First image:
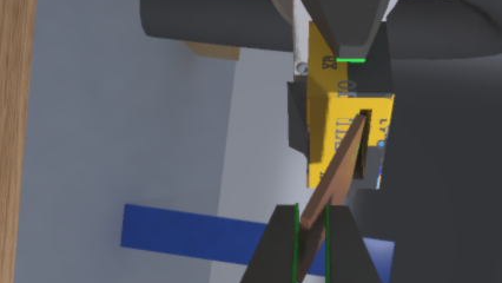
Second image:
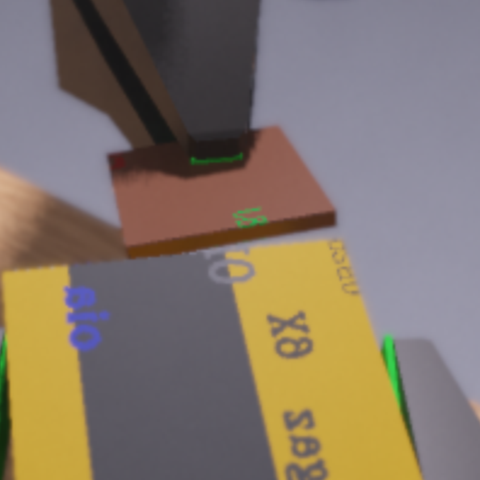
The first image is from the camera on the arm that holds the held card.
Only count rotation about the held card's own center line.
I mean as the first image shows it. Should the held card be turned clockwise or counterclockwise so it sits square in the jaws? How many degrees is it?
Counterclockwise, 5°

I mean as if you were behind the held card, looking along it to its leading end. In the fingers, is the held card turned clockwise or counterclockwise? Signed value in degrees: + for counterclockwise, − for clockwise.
-5

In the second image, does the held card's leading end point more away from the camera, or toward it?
Toward
